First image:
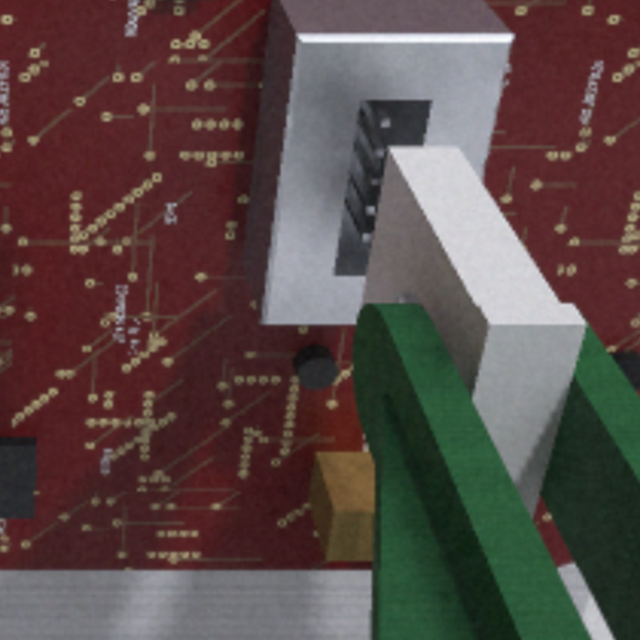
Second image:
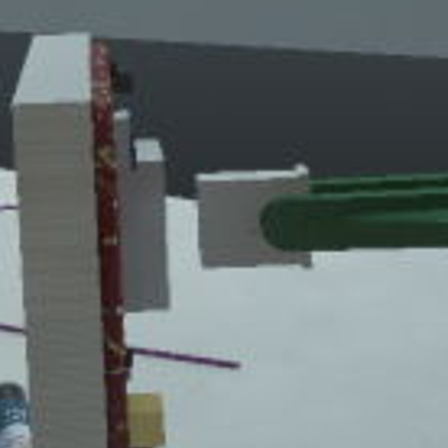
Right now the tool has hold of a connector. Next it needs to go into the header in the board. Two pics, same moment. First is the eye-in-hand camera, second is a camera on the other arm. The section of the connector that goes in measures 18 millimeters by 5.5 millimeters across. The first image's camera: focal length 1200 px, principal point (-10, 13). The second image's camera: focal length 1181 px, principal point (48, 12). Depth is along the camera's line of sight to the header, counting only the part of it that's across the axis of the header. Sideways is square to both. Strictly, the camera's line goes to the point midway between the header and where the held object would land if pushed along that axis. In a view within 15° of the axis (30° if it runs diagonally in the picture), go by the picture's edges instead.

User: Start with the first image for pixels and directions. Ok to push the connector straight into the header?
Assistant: Yes. It's lined up and straight, so slide it straight in.
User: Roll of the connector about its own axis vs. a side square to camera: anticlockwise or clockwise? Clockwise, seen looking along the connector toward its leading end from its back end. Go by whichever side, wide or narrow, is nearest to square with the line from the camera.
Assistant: Clockwise
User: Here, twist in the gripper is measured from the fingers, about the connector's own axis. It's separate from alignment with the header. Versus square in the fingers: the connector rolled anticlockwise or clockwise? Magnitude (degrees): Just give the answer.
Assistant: 0°
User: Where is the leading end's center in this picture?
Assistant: (404, 238)
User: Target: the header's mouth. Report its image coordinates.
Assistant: (380, 191)
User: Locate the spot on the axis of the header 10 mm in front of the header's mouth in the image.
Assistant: (417, 263)
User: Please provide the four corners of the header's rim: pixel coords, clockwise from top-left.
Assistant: (360, 99), (432, 99), (399, 276), (332, 276)
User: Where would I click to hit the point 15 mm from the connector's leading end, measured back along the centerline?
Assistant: (470, 367)
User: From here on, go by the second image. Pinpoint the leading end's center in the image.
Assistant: (198, 221)
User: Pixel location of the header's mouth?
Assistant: (164, 222)
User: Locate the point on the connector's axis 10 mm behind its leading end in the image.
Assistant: (248, 219)
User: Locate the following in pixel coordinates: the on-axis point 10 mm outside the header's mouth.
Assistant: (214, 220)
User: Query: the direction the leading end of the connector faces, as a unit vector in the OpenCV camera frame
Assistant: [-1.00, 0.05, 0.04]
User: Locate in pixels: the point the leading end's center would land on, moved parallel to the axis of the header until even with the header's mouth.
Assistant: (164, 222)
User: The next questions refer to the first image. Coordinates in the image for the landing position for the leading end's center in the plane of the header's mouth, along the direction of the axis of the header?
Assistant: (380, 191)
